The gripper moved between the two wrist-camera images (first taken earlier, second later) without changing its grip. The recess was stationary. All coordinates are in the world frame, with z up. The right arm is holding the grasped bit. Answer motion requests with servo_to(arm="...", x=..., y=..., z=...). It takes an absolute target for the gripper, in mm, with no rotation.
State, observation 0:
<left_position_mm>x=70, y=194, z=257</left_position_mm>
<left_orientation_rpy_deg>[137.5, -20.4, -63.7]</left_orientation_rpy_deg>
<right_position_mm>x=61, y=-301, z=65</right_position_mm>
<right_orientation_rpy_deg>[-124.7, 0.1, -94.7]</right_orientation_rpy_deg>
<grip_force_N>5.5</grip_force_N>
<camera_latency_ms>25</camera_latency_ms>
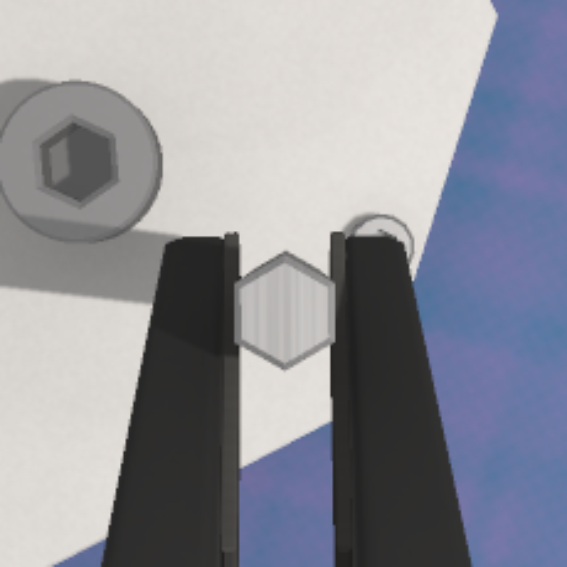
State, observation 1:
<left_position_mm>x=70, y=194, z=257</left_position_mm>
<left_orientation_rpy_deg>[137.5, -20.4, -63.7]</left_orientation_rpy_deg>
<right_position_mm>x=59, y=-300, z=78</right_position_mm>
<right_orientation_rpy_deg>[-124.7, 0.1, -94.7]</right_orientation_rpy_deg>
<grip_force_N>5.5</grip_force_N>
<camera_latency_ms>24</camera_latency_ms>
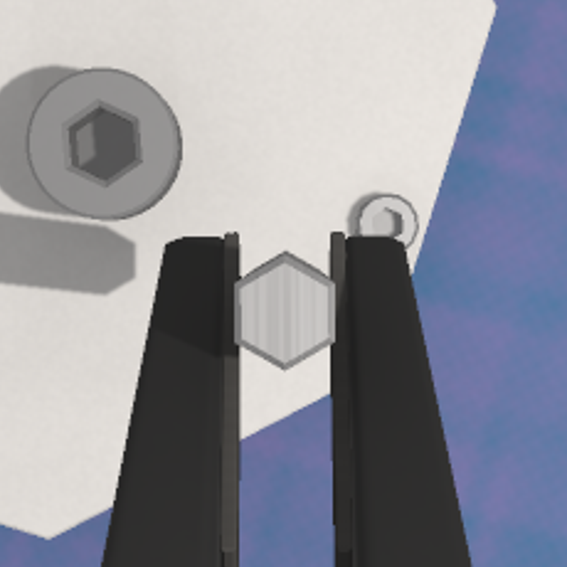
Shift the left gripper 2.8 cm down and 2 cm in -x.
servo_to(arm="left", x=50, y=194, z=229)
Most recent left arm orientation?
[137.5, -20.4, -63.7]
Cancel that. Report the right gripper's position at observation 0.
x=61, y=-301, z=65
